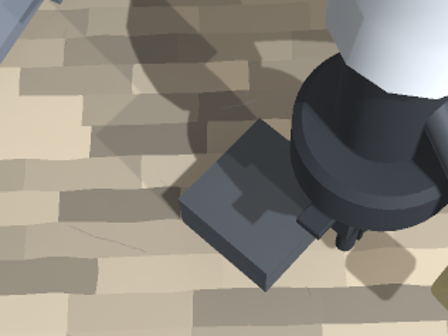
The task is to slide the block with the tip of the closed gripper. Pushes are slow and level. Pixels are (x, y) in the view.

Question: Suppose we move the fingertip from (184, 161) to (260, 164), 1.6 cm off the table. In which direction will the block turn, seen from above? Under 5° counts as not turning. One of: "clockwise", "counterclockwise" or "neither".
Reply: clockwise
